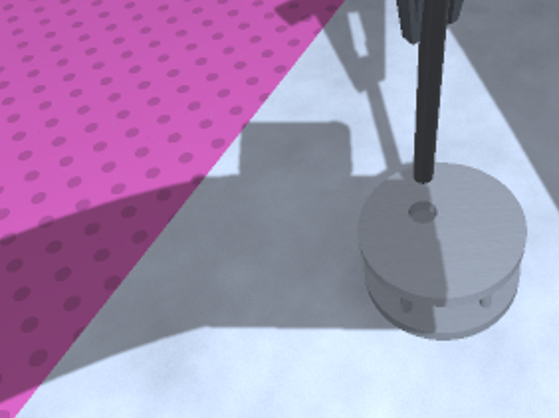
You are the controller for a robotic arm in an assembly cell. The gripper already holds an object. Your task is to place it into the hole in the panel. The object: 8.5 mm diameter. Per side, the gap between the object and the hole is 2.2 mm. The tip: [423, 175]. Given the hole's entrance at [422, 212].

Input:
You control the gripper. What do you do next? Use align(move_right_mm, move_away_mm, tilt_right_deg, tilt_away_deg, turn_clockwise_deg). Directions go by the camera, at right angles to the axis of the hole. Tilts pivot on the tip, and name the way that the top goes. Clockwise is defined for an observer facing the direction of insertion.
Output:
align(-0.7, 2.4, -3, 5, 0)
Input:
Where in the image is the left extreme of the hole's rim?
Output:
[408, 212]
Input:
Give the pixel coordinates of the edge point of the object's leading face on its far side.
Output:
[422, 167]
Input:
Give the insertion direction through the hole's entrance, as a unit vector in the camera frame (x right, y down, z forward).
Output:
[0.08, 0.66, 0.75]
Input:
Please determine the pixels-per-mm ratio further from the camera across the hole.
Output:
1.7
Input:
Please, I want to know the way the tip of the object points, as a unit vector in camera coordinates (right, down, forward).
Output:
[0.02, 0.59, 0.80]
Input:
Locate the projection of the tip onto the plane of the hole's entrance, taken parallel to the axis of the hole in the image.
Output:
[424, 216]
